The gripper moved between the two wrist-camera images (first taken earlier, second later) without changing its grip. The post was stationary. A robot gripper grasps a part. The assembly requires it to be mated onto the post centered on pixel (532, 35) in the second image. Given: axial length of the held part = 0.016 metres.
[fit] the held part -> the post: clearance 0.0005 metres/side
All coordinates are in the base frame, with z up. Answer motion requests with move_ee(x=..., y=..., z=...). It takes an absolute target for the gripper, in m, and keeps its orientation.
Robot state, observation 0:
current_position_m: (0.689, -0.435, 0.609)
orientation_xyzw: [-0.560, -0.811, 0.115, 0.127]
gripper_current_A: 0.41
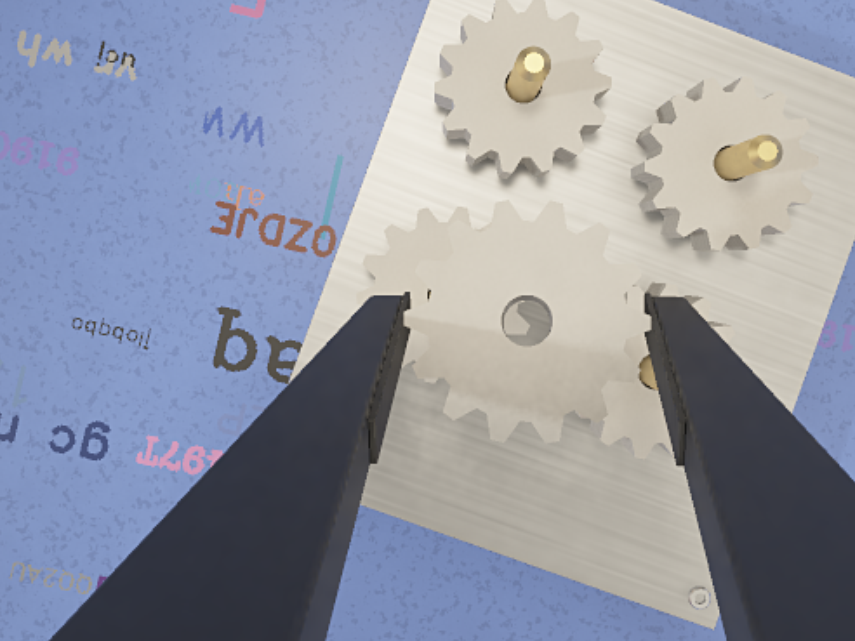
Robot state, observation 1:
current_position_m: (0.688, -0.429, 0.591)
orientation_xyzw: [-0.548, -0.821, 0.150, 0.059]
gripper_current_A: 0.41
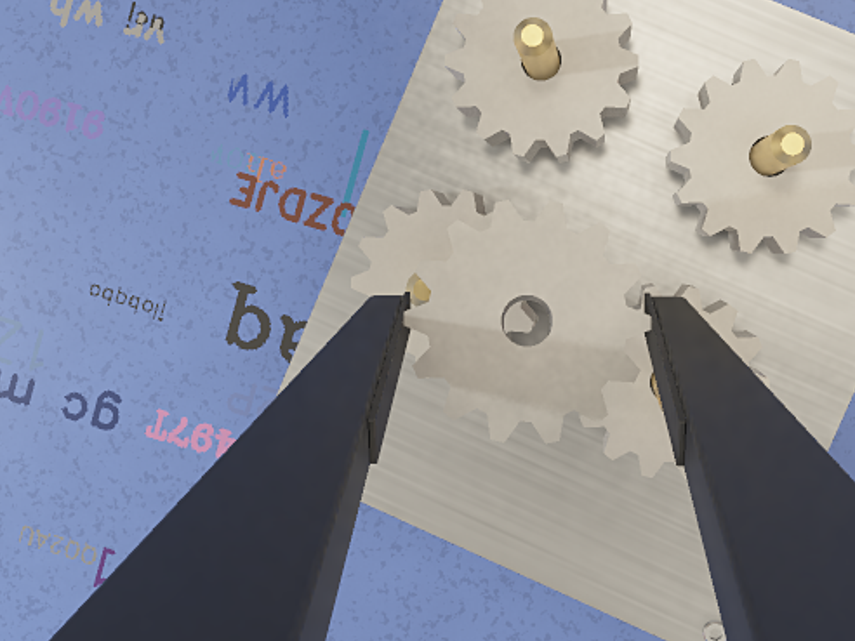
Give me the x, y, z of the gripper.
(0.688, -0.429, 0.591)
